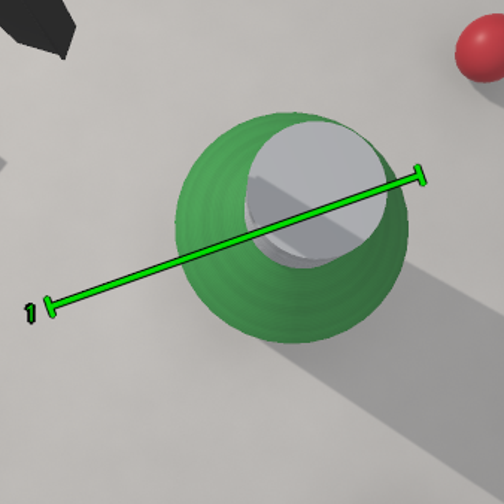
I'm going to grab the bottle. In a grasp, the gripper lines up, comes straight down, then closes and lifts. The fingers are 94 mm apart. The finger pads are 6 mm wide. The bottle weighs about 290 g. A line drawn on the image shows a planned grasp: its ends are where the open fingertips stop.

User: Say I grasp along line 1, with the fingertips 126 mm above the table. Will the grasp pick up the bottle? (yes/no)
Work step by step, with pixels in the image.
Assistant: Open fingertips: (49, 306) and (420, 175)
Way in: clear.
The fingers overlap it by 21 mm from their tips.
Width at the pads: 30 mm
Once gripped, the pads press on it head-on.
Weight: about 290 g
Center of mass: (278, 245), 2 mm horizontally from the middle of where it's gripped
The pads can hold that.
Answer: yes
